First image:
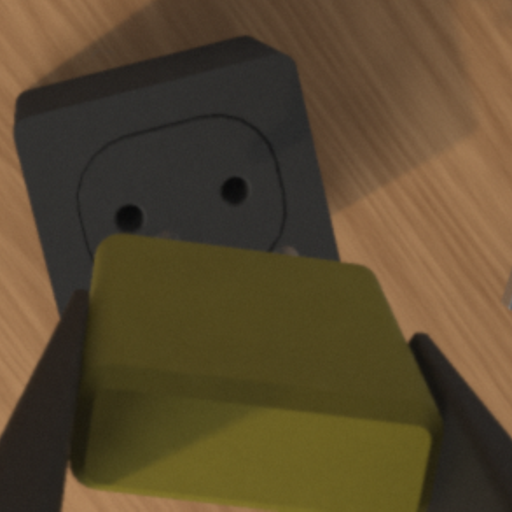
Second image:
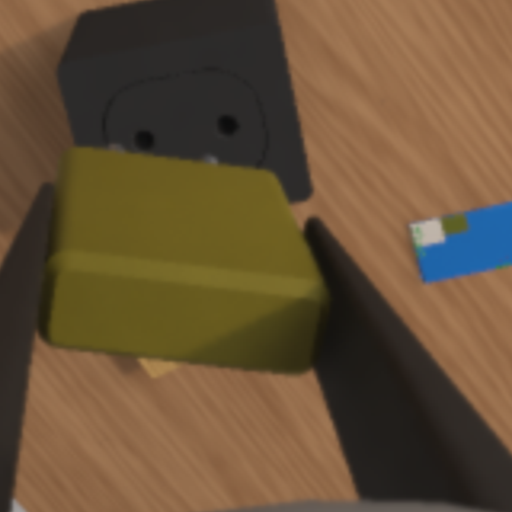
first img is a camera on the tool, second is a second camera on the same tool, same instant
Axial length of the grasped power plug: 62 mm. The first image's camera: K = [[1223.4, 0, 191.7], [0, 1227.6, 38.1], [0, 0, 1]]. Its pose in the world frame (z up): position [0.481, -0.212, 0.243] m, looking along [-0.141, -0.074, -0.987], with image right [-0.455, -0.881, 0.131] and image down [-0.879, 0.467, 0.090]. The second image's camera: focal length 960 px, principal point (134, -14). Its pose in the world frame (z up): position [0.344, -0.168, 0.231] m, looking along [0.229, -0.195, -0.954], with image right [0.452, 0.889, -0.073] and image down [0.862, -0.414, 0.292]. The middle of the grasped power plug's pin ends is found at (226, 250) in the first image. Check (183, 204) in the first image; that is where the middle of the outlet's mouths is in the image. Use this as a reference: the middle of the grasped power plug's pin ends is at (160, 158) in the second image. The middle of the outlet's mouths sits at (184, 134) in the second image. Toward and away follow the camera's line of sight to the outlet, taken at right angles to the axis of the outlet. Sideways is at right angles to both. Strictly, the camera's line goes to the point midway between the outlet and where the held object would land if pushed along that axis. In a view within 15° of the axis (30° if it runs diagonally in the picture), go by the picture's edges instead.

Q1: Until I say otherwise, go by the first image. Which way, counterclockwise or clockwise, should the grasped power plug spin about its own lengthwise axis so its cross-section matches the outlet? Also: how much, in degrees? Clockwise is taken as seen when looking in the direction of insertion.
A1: 21.2 degrees counterclockwise
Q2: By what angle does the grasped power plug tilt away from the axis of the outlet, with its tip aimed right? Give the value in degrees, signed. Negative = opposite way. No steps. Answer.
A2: 8.0
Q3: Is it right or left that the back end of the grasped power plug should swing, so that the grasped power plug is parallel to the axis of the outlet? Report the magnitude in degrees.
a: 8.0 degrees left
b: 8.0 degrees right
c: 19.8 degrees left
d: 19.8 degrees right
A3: b
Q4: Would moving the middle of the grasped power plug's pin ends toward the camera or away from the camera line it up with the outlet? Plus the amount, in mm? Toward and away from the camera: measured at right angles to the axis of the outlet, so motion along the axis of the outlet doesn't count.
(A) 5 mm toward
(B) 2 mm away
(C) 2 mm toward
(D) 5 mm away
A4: A
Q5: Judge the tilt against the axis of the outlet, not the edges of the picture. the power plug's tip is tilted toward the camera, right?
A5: yes
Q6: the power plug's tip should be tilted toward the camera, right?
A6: no
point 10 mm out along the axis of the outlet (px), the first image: (190, 218)
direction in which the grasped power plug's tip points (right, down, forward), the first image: [-0.03, -0.19, 0.98]
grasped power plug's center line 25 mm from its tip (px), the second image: (168, 210)
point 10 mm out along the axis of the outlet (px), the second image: (183, 154)
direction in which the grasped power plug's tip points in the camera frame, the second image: [-0.03, -0.19, 0.98]
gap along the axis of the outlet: 19 mm
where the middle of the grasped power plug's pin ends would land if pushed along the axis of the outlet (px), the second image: (164, 119)
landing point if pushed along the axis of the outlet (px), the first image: (209, 222)
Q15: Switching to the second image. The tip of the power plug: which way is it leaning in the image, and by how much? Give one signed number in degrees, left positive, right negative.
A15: 5.5°
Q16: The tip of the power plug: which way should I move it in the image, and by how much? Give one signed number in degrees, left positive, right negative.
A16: -5.5°
